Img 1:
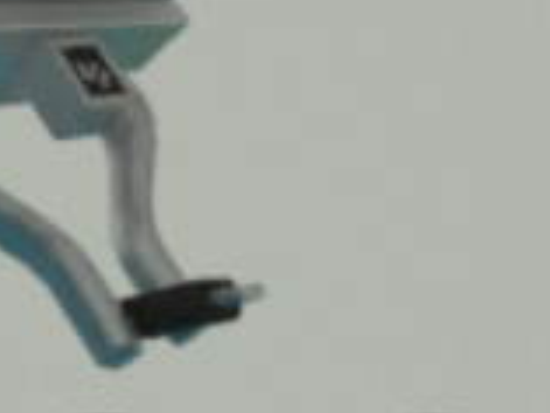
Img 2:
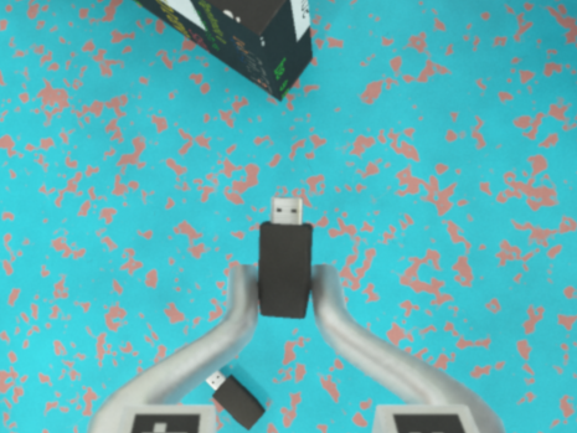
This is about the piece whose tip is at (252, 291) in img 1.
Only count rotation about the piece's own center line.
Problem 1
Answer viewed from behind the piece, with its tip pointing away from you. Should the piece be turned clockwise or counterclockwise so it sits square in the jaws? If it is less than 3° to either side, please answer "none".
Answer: clockwise
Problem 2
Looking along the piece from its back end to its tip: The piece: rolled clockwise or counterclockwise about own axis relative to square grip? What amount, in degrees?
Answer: counterclockwise, 9°
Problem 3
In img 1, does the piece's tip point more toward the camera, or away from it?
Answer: toward
